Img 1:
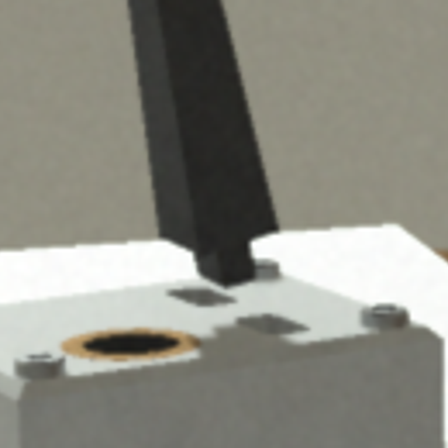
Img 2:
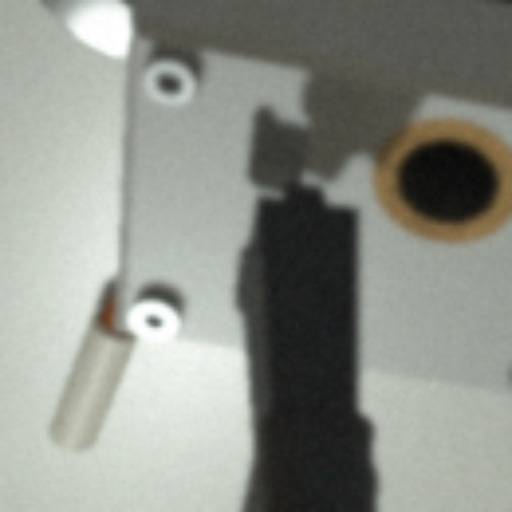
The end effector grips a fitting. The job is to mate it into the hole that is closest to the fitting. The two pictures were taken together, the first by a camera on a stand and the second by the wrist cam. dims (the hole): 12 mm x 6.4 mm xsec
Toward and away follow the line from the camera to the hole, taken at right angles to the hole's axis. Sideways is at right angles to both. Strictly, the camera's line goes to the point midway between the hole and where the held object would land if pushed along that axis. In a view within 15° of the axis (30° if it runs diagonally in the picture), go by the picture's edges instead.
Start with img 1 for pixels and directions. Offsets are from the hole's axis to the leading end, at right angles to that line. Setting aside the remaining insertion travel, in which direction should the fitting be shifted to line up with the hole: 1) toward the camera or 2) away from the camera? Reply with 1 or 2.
1
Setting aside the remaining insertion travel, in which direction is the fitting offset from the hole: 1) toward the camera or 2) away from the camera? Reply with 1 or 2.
2
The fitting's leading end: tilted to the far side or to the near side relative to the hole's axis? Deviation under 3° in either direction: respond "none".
far side
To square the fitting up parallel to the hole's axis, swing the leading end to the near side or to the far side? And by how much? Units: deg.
near side, 5.1°
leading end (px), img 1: [227, 277]
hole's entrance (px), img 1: [271, 324]
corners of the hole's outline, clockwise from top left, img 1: [227, 319], [271, 312], [316, 330], [271, 336]
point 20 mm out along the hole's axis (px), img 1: [268, 167]
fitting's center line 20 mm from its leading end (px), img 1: [198, 125]
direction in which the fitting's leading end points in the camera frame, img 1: [0.18, 0.91, 0.37]
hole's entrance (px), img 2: [277, 150]
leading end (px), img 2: [298, 217]
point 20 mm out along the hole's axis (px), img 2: [245, 254]
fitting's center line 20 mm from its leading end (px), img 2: [302, 332]
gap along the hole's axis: 6 mm
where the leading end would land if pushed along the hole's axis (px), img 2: [305, 189]
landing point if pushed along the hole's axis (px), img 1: [228, 321]
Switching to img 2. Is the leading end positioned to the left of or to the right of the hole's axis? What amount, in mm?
right, 4 mm
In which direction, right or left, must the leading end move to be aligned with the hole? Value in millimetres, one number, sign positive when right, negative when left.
-4
